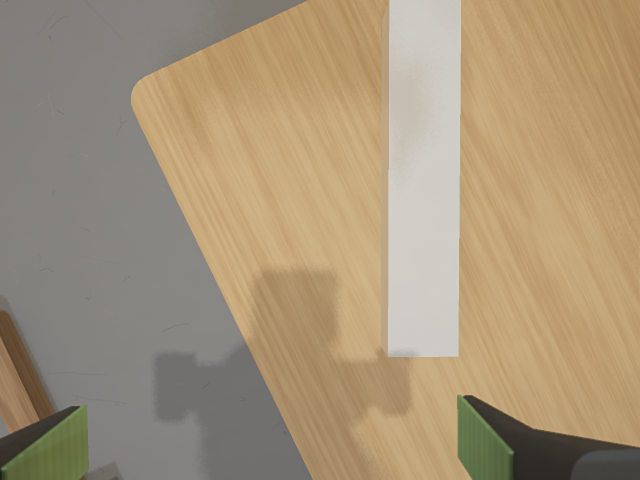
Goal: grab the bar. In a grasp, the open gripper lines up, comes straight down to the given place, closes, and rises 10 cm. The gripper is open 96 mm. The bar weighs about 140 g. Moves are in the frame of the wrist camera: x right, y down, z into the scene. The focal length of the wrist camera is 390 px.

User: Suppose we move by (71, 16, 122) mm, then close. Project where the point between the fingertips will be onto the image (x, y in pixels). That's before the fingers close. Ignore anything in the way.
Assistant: (424, 355)

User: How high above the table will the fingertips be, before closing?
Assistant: 9 mm

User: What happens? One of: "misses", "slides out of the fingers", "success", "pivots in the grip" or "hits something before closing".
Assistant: success

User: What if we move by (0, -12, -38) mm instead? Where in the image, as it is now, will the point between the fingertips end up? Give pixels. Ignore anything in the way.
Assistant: (247, 472)

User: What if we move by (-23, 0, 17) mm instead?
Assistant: (205, 404)

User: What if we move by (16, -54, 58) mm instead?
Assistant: (331, 229)

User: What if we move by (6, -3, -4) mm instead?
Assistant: (296, 427)

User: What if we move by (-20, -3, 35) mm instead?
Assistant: (230, 374)

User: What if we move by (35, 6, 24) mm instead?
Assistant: (390, 415)

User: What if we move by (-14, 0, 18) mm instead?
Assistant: (236, 402)

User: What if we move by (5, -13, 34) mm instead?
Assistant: (300, 344)
